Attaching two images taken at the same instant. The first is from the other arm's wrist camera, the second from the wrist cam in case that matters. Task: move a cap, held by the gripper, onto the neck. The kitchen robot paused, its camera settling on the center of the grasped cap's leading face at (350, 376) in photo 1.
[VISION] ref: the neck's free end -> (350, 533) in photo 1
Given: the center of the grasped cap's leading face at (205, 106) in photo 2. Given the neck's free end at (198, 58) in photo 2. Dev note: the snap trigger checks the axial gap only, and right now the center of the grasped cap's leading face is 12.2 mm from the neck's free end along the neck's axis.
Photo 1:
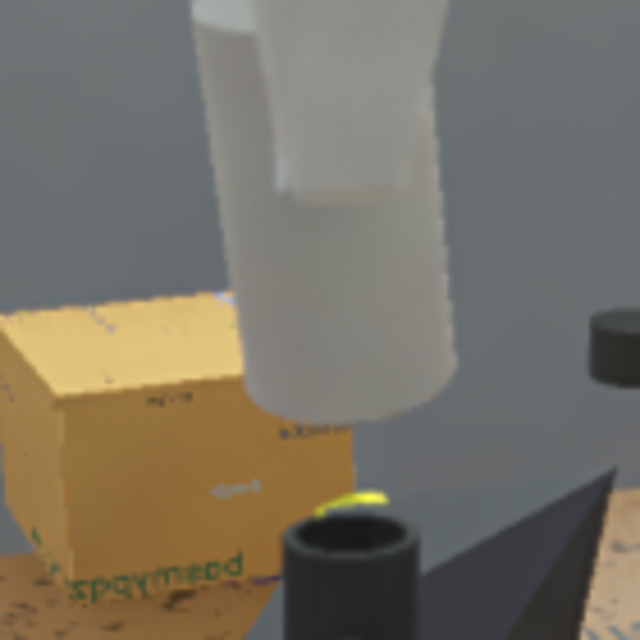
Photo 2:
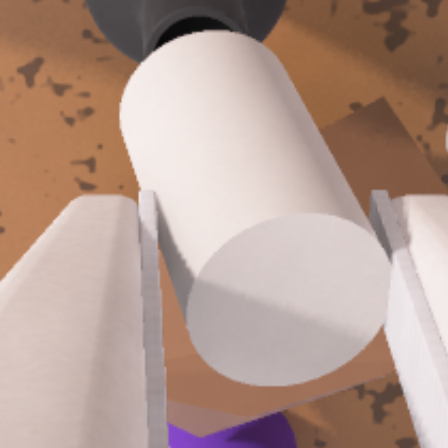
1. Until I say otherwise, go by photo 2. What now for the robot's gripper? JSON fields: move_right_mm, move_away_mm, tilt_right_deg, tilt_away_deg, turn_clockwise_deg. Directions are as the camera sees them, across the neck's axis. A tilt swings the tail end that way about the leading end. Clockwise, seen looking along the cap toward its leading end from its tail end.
{"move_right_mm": 0.0, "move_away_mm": 0.2, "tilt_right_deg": -8, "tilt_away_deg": -9, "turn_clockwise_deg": 0}
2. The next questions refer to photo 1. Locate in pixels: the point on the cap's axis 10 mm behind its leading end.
(335, 250)
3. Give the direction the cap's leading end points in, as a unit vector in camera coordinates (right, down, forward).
[0.10, 0.87, 0.49]
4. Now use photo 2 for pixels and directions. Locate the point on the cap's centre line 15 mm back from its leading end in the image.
(246, 201)
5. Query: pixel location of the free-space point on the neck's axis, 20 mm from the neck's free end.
(210, 145)
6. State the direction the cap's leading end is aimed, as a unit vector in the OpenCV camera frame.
[-0.17, -0.46, 0.87]
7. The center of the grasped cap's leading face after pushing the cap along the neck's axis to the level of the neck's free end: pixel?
(198, 56)
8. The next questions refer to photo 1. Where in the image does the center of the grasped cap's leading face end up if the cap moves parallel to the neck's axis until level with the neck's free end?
(352, 533)
